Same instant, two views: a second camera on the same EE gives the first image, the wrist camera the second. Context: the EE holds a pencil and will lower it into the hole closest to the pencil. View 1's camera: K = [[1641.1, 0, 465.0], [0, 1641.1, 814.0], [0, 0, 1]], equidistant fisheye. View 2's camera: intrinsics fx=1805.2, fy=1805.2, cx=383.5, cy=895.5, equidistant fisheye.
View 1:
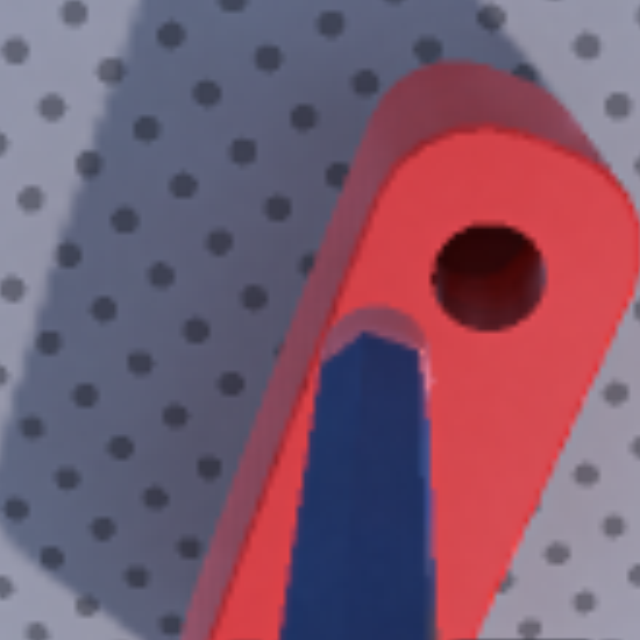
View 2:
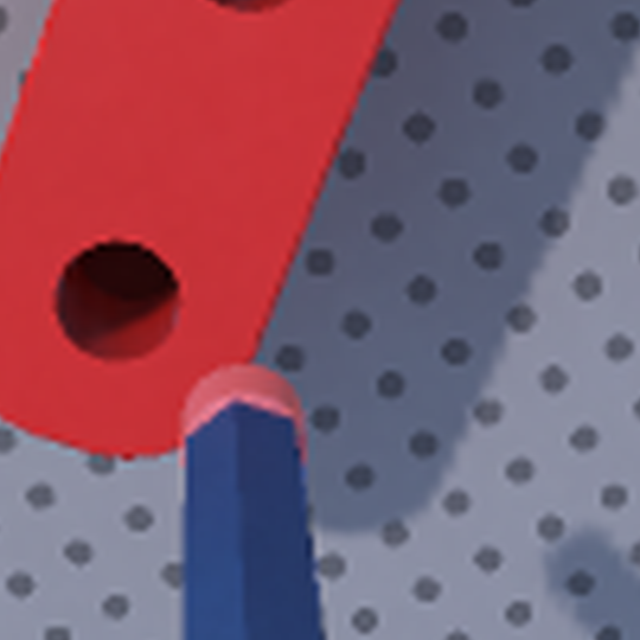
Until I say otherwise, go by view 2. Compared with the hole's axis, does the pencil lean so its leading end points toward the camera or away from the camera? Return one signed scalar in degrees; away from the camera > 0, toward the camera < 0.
-1
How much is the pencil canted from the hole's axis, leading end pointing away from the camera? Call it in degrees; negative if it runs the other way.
-1
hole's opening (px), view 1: (489, 277)
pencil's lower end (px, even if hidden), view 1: (376, 354)
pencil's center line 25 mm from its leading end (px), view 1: (370, 451)
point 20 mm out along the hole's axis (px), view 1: (504, 333)
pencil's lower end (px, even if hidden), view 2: (242, 416)
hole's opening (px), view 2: (117, 301)
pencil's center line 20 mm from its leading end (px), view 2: (248, 514)
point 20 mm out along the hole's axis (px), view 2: (100, 364)
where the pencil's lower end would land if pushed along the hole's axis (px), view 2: (245, 312)
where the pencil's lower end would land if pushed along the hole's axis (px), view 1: (372, 265)
